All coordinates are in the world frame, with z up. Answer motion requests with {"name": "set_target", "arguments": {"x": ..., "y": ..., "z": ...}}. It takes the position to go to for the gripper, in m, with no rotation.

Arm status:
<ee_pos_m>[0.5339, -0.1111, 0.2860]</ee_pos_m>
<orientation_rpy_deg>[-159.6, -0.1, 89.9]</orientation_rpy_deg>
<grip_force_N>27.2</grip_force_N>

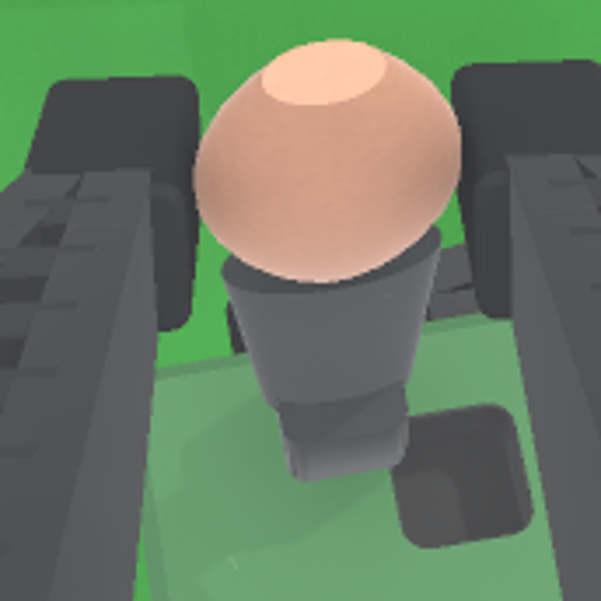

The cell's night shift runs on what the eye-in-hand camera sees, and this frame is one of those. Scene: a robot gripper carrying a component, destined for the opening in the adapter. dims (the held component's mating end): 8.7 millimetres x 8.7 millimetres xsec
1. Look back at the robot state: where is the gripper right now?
[0.5339, -0.1111, 0.2860]
